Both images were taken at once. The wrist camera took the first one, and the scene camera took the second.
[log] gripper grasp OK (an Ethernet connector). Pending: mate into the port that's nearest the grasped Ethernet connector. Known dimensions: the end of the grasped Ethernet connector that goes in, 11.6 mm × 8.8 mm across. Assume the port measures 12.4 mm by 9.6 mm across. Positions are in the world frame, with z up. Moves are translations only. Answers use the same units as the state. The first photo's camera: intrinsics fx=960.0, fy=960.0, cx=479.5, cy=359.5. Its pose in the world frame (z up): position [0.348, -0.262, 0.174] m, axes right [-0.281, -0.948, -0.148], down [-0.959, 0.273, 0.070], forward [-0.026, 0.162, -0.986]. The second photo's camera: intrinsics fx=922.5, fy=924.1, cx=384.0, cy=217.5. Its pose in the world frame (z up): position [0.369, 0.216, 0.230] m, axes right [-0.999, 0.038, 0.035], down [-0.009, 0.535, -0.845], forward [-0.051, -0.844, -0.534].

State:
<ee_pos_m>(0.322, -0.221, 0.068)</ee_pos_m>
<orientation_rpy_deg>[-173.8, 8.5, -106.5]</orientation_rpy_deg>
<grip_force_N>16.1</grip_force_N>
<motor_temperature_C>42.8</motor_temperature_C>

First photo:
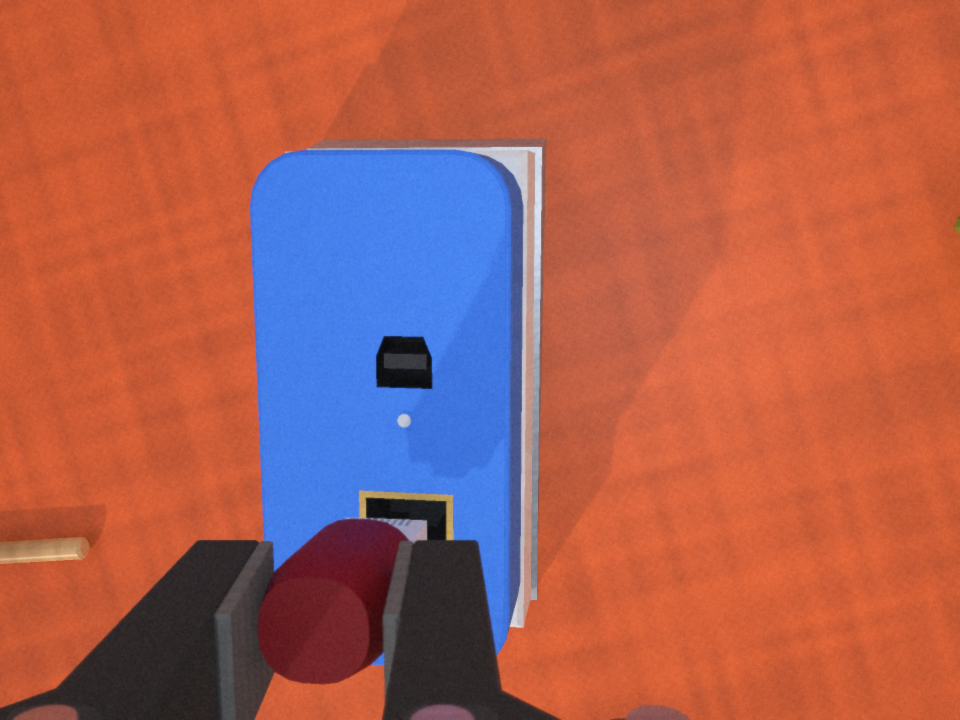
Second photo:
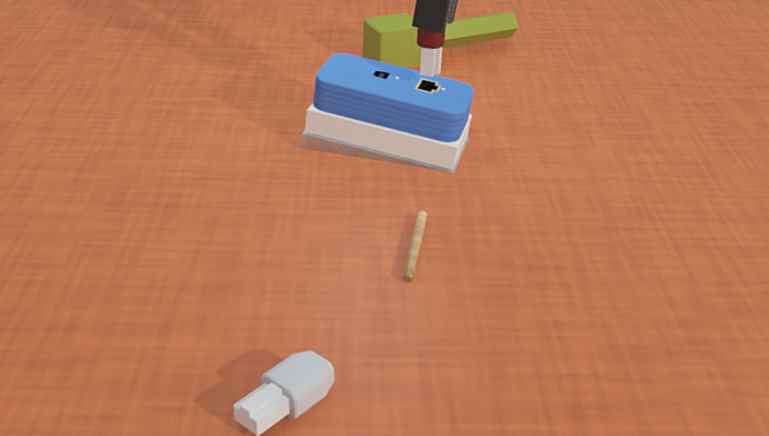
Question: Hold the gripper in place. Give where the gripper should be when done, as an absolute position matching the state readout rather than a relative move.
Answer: (0.322, -0.221, 0.068)
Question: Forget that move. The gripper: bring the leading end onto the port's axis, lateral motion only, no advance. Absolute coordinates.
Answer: (0.322, -0.222, 0.068)
